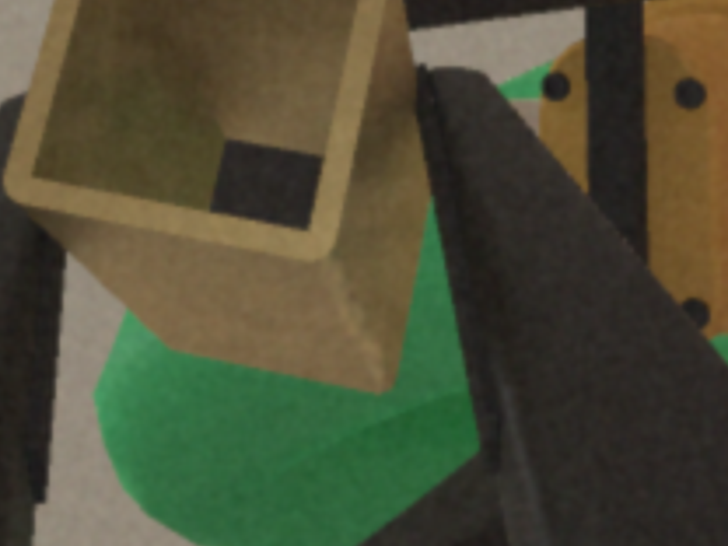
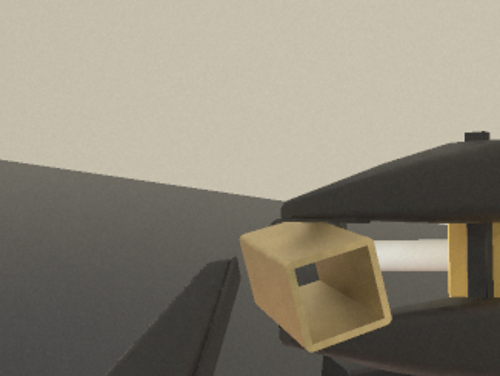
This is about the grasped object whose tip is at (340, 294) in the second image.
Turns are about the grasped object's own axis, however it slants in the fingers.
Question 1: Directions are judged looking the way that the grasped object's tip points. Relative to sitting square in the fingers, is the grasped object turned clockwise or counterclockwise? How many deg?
Clockwise, 16 deg
